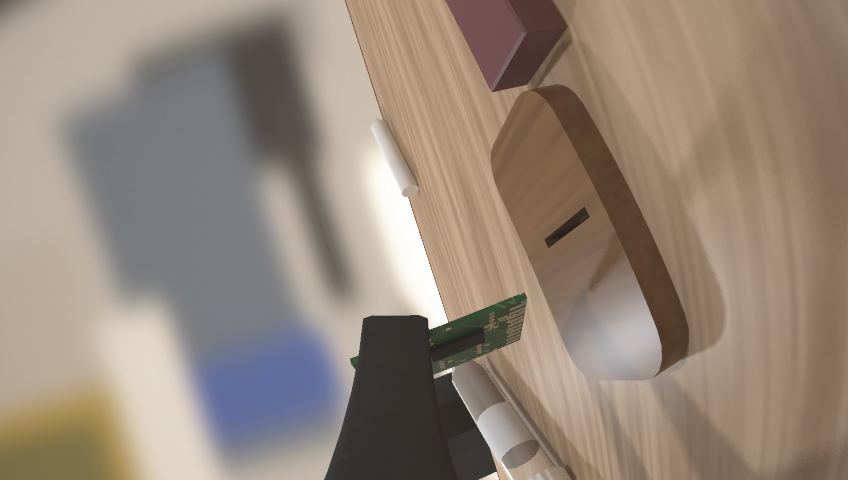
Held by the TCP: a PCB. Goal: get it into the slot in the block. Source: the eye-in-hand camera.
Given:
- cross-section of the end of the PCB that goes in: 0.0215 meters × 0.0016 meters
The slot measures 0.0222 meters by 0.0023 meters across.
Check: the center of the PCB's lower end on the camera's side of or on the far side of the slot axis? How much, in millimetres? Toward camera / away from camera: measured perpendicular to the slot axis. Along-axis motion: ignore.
Far side, 8.7 mm

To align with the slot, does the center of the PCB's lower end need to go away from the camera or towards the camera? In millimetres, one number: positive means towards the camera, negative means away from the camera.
8.7

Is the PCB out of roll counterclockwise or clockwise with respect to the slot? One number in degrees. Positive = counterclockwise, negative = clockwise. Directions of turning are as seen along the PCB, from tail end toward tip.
23

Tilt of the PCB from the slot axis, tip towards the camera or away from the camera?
Towards

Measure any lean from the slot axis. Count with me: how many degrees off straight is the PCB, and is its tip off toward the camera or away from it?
6 degrees, toward the camera.

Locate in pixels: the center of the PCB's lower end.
(522, 318)

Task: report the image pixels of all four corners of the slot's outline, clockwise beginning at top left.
(544, 239), (584, 206), (589, 217), (548, 248)

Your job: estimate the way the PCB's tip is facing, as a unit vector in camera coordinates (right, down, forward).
[0.93, -0.34, 0.10]

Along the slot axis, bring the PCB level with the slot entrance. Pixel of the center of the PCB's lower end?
(572, 296)

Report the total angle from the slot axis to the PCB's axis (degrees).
6°
